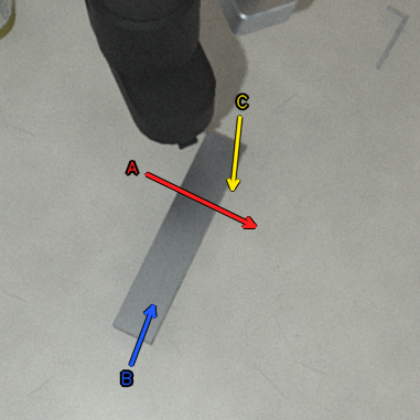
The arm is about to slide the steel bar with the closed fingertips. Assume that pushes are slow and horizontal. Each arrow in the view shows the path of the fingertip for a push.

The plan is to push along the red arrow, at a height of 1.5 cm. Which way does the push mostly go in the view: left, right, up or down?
right

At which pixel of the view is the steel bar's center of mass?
(179, 237)

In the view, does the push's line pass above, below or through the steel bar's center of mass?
Above it

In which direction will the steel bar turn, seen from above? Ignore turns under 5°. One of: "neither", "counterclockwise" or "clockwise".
clockwise
